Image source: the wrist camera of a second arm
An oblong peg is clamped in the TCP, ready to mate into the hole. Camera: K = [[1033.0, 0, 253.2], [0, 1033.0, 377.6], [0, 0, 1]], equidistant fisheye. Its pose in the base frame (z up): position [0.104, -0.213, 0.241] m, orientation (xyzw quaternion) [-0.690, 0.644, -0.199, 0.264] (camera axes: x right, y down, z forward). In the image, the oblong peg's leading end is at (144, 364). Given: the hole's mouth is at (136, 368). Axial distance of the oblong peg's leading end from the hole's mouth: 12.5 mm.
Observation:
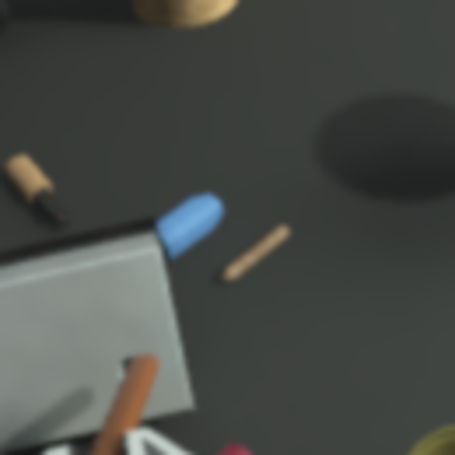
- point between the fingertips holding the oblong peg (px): (100, 450)
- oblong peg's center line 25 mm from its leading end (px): (129, 402)
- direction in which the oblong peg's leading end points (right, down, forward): [0.05, -0.37, 0.93]
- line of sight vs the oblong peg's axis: 23°
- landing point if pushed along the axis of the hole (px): (141, 350)
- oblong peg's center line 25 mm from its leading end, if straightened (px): (152, 397)

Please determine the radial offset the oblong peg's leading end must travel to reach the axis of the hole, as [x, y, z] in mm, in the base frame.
[-3.1, 1.7, -4.0]

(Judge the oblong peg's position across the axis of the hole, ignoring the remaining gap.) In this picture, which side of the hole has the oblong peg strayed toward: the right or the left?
It has strayed toward the right.

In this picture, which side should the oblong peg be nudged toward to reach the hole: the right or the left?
It should be nudged toward the left.

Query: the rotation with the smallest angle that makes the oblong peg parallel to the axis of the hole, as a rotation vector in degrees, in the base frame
[6, 2, 11]

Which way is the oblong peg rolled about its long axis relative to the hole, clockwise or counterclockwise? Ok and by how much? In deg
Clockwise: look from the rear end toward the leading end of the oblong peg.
Can't tell exactly from this view: probably between 21° clockwise and 9° counterclockwise. A closer look or another angle would help.

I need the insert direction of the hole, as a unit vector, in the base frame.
[0.81, 0.28, -0.51]

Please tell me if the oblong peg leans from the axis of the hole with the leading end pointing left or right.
right

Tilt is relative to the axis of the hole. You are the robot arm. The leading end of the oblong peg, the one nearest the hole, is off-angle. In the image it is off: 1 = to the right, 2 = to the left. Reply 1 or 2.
1

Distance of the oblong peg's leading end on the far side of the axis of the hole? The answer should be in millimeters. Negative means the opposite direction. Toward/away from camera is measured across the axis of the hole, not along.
-4.7

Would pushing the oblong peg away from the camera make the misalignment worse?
No
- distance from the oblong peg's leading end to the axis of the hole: 5.3 mm
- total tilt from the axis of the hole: 13°
